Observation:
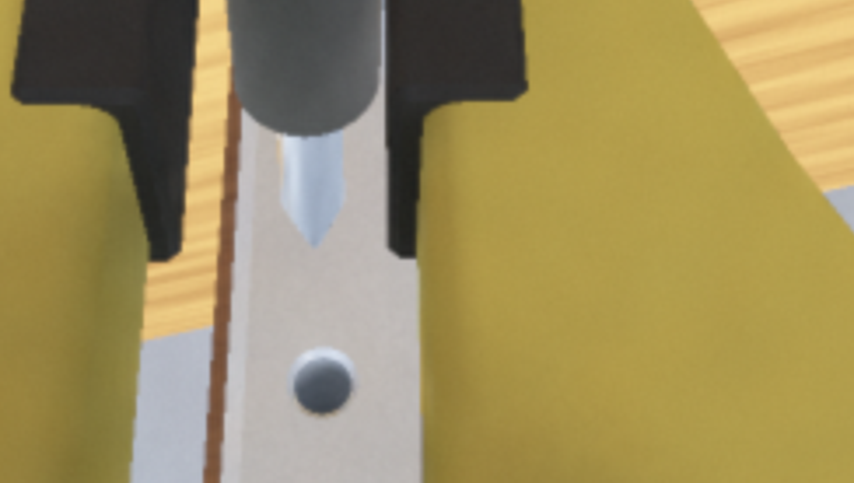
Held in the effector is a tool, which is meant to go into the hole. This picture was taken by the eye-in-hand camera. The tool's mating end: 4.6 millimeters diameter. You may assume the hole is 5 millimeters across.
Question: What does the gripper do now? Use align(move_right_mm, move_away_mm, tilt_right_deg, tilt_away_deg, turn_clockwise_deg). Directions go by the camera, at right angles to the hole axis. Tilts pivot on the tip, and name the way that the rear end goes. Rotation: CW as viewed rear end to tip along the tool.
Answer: align(0.1, 0.2, 0, 0, 0)
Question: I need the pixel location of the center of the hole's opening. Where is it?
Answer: x=322, y=382
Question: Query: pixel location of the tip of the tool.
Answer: x=315, y=244
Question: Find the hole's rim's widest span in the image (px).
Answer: 58
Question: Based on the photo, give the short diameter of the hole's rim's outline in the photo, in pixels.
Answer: 56
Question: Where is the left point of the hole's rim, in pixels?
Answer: x=293, y=384
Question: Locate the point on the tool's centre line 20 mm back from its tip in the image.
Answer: x=308, y=94
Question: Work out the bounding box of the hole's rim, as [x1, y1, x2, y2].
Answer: [293, 354, 351, 410]
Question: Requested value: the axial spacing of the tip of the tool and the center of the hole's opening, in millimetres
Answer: 24.5
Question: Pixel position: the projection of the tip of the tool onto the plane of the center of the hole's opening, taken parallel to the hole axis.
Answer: x=322, y=384
